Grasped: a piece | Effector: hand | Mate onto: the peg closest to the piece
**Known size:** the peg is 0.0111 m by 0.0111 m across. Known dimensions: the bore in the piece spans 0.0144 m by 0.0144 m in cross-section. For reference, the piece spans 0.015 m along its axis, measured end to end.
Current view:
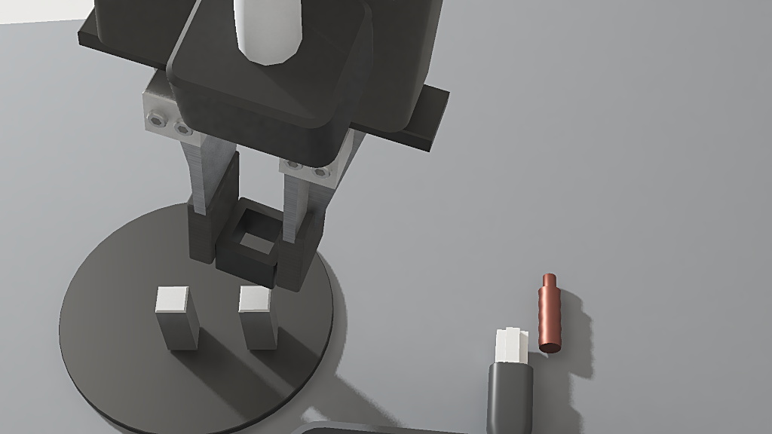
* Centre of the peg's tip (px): (254, 297)
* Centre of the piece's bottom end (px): (256, 255)
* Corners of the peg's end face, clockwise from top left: (242, 286), (269, 286), (267, 309), (240, 309)
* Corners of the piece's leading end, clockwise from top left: (240, 220), (297, 242), (272, 290), (214, 268)
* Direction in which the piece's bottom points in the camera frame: [-0.11, 0.57, 0.81]
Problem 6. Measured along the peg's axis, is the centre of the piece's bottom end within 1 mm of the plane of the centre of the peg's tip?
No
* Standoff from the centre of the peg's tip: 23 mm
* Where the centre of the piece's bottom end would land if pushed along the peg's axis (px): (263, 290)
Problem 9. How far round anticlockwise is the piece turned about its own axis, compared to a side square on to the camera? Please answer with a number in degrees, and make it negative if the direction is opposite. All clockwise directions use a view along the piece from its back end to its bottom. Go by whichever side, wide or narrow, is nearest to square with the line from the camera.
-22
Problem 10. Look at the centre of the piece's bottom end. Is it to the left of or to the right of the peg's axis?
Right
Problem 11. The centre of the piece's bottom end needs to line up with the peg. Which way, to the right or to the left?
Left
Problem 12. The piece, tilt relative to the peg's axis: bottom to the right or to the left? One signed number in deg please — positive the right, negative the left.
-7
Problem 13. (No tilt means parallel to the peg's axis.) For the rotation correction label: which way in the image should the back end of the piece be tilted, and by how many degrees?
Left, 7°
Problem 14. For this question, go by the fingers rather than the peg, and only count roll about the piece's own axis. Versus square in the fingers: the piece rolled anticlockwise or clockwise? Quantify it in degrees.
3° clockwise
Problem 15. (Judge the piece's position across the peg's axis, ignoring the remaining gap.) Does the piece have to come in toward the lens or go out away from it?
in
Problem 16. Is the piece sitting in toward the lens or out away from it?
out
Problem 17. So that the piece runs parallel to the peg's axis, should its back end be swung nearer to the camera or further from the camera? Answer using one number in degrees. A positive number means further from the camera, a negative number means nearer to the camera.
2
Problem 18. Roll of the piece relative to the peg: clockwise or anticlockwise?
Clockwise
